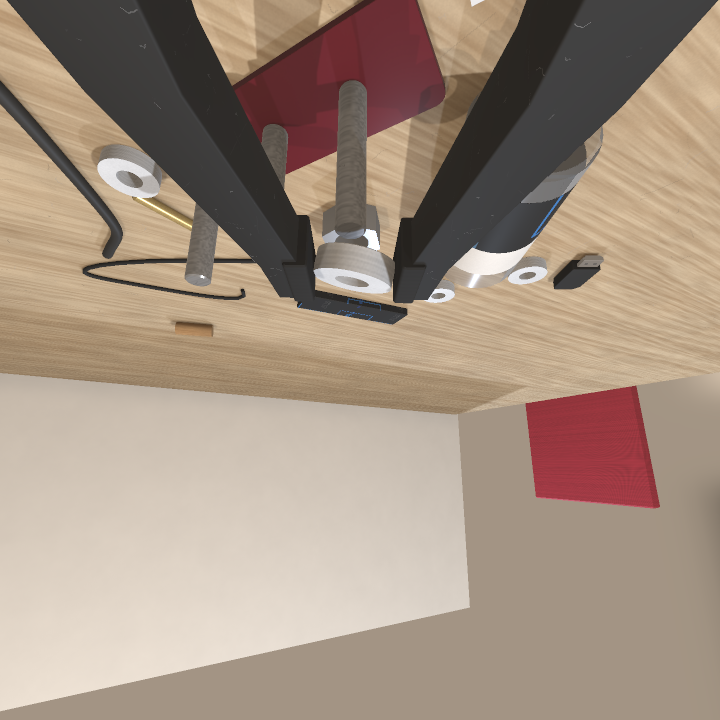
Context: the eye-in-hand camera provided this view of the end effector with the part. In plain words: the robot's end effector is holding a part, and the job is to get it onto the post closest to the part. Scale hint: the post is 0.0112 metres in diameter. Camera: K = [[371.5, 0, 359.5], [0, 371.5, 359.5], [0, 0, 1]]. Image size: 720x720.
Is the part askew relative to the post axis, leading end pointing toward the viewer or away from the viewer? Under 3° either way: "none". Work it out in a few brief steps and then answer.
Leading end at (356,257)
10 mm back along its center line: (350,286)
If it were straight, that would be at (356,284)
The difference has a component of 3.3 px away from the viewer
At about 1.38 px/mm, that's 3.3 / 1.38 = 2.4 mm
Its tail end leans asin(2.4 / 10) = 14° that way, so its leading end points toward the viewer
So: toward

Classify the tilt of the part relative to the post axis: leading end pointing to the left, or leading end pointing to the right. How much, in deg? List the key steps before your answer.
Leading end at (356,257)
10 mm back along its center line: (350,286)
If it were straight, that would be at (356,284)
The difference has a component of 5.6 px to the left
At about 2.97 px/mm, that's 5.6 / 2.97 = 1.9 mm
Its tail end leans asin(1.9 / 10) = 11° that way, so its leading end points to the right
So: right, 11°

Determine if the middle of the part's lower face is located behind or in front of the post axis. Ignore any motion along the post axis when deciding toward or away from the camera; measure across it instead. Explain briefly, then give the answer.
Leading end at (356,257), post at (350,231)
Gap along the axis ≈ 11.2 mm
Pushed straight on, it lands at (357,229)
Its miss has a component of 1.7 px toward the viewer
Scale that way ≈ 1.73 px/mm
Offset = 1.7 / 1.73 = 1.0 mm
So: in front

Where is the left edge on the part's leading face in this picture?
(318,249)

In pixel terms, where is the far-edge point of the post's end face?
(350,239)

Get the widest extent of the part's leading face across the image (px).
80 px

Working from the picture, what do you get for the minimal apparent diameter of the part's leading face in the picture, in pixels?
24 px

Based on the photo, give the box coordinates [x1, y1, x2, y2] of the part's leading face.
[317, 241, 396, 271]

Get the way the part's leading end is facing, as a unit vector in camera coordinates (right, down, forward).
[0.20, -0.98, 0.03]

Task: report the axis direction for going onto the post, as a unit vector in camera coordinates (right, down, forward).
[0.01, -0.96, 0.27]

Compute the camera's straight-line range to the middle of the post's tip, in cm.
13.8 cm

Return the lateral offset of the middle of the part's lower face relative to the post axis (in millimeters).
2.6 mm
